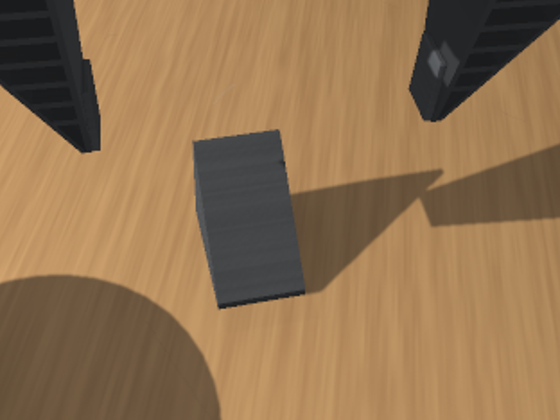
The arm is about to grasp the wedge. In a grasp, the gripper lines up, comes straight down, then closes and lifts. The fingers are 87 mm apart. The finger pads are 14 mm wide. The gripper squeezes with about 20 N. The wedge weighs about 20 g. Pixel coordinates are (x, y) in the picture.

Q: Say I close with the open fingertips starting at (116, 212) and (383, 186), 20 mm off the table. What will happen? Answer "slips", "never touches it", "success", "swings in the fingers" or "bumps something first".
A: success
